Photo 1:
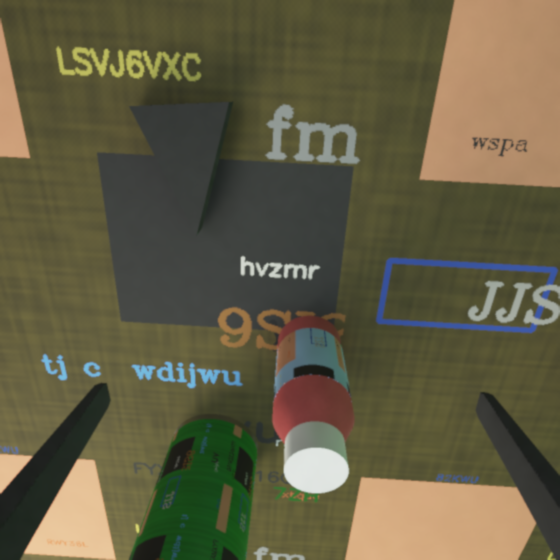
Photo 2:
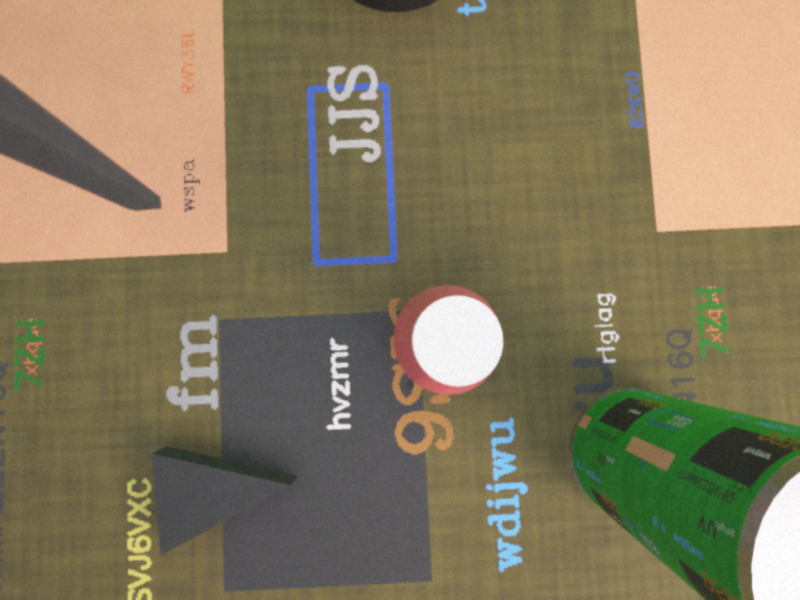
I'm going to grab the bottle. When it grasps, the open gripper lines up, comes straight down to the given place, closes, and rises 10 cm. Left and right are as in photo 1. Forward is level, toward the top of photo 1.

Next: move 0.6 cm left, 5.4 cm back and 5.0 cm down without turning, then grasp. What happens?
The fingers miss it, and close on air.
